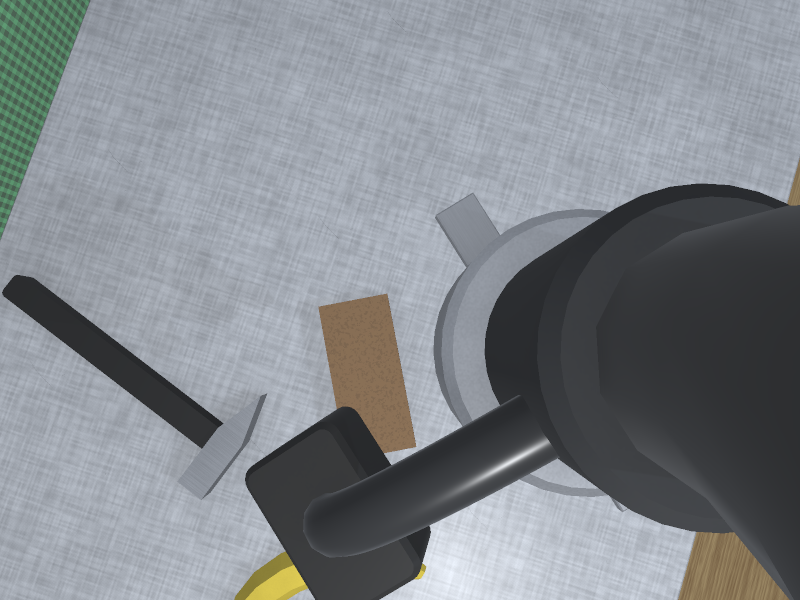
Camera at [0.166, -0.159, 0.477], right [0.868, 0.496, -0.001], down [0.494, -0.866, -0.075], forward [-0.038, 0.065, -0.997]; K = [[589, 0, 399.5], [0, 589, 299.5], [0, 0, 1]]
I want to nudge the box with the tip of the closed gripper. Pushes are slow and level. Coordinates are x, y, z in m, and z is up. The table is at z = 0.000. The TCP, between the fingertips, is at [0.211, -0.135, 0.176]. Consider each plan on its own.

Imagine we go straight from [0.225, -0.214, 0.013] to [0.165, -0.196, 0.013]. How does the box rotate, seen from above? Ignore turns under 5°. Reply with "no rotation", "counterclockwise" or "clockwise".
clockwise

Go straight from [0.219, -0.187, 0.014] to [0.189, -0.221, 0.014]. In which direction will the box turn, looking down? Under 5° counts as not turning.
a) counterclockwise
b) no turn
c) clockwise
c

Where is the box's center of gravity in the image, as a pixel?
[367, 375]

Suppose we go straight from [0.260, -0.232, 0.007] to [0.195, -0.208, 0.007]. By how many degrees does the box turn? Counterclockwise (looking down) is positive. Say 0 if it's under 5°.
-14

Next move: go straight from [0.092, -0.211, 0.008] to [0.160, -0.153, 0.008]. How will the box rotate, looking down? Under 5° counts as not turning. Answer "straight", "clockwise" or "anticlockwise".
clockwise

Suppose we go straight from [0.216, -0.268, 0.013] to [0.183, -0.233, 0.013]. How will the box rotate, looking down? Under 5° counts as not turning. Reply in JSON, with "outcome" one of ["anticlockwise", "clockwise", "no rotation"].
{"outcome": "no rotation"}

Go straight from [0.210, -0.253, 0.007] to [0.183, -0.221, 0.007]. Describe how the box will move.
It slides along with almost no turn.
